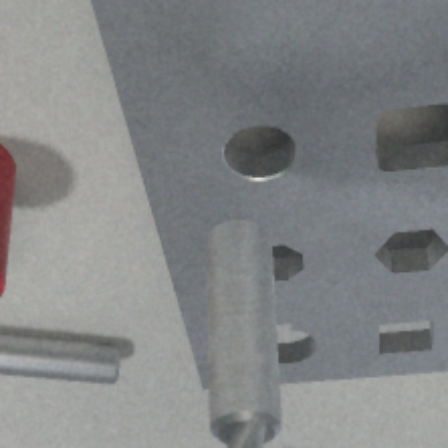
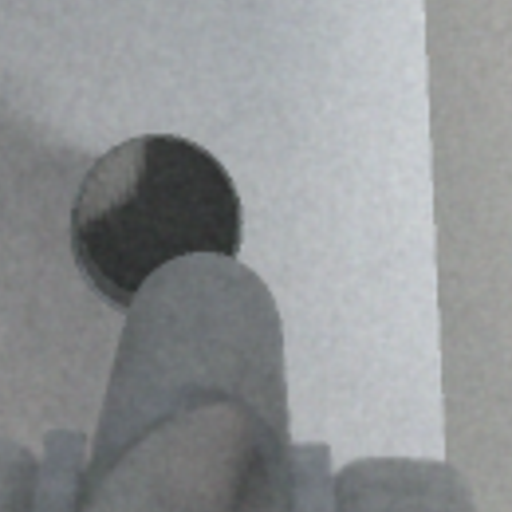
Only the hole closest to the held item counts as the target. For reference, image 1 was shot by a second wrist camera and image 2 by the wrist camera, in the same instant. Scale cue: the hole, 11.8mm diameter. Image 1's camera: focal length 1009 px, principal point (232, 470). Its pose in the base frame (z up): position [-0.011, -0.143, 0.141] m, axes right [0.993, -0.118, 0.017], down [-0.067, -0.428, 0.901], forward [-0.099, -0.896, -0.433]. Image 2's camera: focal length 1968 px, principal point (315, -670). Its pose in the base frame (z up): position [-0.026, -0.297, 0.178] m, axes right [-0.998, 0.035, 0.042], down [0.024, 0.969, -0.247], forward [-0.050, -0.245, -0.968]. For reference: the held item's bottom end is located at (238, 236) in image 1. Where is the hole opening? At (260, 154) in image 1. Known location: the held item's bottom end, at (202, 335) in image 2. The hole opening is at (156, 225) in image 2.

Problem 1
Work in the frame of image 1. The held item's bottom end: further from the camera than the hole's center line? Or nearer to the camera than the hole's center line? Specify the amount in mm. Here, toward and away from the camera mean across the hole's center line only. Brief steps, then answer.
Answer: Leading end at (238, 236), hole at (260, 154)
Gap along the axis ≈ 18.8 mm
Pushed straight in, it lands at (236, 142)
Its miss has a component of 12.8 px nearer to the camera
Scale that way ≈ 4.44 px/mm
Offset = 12.8 / 4.44 = 2.9 mm
Answer: Nearer, 2.9 mm
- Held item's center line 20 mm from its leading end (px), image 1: (242, 347)
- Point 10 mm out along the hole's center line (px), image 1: (262, 202)
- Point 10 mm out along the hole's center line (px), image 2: (151, 254)
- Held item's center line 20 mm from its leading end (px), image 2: (194, 424)
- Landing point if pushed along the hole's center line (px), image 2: (206, 271)
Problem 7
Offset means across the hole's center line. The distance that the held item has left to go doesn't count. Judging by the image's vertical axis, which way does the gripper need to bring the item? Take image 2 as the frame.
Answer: Up
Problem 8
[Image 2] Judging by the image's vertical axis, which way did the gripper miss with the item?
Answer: Down
